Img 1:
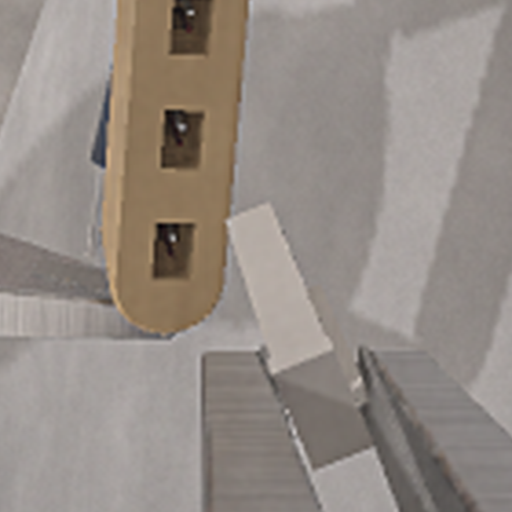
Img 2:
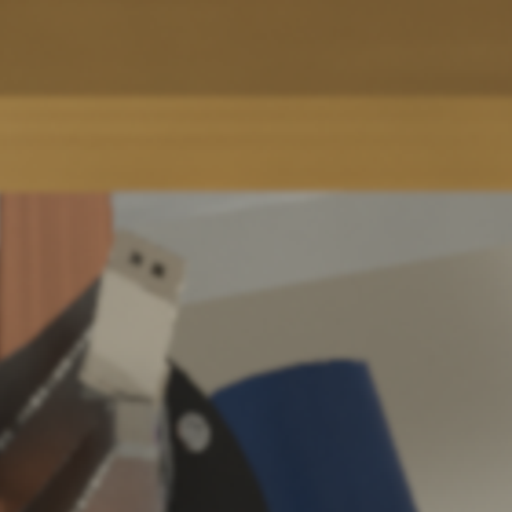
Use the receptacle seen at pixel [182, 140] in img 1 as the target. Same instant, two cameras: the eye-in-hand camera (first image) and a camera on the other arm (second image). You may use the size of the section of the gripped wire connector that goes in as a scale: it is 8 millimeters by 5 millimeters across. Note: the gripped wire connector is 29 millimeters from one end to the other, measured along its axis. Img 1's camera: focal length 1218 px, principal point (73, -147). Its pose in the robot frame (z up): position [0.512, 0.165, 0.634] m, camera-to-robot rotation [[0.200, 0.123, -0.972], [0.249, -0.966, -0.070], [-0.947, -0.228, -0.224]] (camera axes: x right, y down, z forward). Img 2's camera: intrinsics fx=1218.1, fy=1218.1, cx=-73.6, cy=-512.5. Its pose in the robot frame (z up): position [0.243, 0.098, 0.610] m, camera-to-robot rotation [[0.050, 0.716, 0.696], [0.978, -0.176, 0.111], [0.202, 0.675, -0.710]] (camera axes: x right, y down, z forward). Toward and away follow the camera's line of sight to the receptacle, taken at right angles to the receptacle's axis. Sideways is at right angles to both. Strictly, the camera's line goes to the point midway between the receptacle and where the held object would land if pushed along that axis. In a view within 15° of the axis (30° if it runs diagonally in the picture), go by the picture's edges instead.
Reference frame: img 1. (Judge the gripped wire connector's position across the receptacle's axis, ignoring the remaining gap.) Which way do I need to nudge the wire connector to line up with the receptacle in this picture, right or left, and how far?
Left, 4.1 mm
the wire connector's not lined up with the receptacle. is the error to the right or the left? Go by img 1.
to the right
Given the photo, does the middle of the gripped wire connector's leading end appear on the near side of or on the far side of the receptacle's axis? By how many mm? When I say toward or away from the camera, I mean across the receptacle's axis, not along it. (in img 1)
Near side, 4.1 mm
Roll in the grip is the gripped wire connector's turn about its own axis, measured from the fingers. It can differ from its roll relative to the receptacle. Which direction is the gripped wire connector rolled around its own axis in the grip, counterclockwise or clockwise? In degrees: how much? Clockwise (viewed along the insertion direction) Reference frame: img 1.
Counterclockwise, 24 deg
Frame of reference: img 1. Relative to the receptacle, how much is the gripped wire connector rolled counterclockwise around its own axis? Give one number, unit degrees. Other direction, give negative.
27
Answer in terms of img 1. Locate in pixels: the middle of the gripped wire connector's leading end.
(260, 242)
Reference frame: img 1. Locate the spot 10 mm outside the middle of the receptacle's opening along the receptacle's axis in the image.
(193, 170)
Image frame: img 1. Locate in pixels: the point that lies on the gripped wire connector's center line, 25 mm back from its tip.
(312, 382)
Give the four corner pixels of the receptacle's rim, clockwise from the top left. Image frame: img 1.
(164, 109), (204, 111), (199, 169), (160, 168)
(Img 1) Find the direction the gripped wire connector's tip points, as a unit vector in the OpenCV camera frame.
[-0.02, -0.16, 0.99]
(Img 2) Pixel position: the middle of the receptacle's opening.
(136, 93)
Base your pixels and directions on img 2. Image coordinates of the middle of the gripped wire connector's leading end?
(147, 264)
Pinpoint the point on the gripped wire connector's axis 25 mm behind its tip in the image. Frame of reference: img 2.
(126, 361)
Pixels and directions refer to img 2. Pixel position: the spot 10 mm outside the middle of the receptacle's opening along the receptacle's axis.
(125, 149)
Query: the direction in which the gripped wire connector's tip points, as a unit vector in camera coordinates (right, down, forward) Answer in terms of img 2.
[0.00, -0.83, -0.56]
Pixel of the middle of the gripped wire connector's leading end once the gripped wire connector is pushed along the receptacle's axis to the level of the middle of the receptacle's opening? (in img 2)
(194, 72)
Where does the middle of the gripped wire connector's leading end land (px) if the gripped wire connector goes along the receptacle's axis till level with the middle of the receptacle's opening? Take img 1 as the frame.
(199, 102)
